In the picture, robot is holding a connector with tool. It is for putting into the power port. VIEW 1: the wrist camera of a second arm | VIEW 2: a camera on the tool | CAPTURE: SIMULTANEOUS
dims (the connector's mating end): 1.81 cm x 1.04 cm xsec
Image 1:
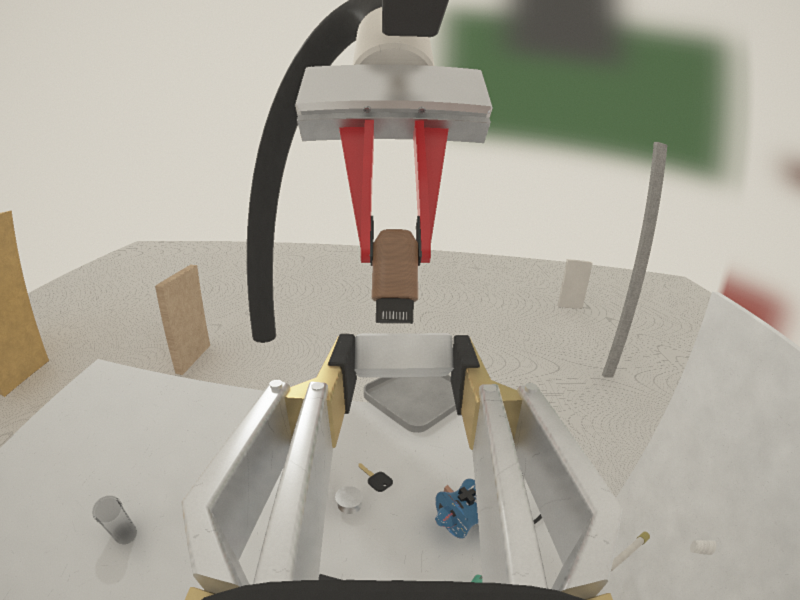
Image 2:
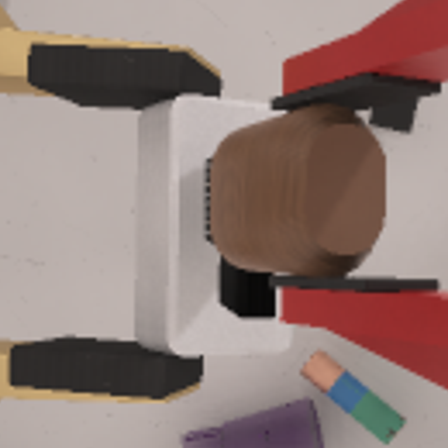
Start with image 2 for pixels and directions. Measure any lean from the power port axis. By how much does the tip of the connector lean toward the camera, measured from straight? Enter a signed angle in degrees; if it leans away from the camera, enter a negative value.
-9.1°
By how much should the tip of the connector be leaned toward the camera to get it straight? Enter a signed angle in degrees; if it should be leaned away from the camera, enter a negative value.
9.1°
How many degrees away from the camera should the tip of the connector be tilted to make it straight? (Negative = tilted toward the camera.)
-9.1°
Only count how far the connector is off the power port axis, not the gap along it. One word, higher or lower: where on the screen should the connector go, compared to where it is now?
lower
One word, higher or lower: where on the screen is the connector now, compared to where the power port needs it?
higher
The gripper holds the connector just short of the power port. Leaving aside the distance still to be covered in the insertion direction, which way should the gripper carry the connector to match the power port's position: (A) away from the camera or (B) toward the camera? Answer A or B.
A
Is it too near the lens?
Yes
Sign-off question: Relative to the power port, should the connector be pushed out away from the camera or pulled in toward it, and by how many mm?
Out away from the camera, 6 mm
